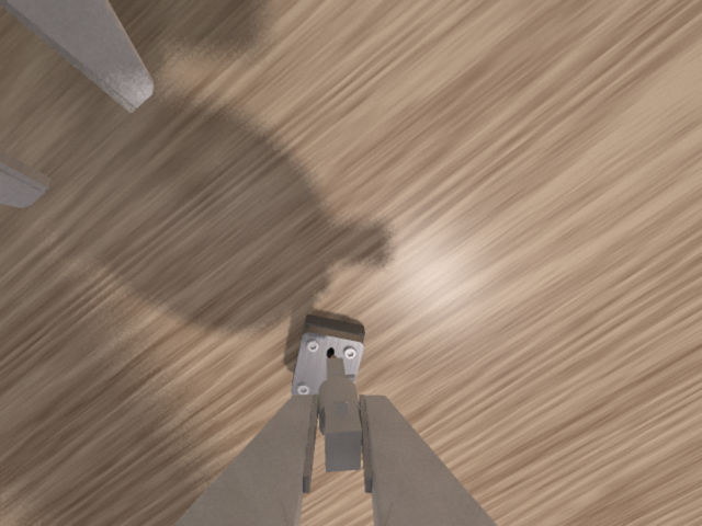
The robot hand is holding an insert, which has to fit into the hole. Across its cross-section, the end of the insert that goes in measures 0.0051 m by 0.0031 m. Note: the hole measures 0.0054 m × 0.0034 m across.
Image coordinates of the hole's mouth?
x=330, y=352

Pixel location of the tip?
x=333, y=360

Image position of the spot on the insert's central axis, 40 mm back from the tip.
x=342, y=441

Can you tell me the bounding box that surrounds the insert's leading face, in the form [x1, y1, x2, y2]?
[329, 354, 337, 366]

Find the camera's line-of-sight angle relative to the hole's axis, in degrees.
30 degrees

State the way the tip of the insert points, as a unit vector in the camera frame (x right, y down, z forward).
[-0.11, -0.25, 0.96]

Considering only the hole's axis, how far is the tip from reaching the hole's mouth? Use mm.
15.5 mm

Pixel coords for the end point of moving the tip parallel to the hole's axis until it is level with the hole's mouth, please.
x=334, y=341

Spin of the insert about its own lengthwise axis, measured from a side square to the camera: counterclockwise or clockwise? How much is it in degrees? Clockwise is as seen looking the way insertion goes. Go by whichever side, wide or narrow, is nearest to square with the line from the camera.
clockwise, 6 degrees

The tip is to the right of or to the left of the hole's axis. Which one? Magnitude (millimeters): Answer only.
right, 1.5 mm

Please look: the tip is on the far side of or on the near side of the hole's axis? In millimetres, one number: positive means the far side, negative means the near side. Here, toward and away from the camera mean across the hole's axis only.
-5.8

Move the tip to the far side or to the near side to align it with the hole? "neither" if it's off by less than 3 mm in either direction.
far side

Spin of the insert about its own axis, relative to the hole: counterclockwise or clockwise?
counterclockwise

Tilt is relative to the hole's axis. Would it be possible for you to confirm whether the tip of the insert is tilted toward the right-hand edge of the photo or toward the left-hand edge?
It is tilted toward the left-hand edge.

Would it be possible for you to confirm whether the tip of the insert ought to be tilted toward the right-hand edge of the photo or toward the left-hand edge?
It ought to be tilted toward the right-hand edge.

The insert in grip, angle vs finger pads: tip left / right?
left

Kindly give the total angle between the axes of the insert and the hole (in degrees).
5 degrees
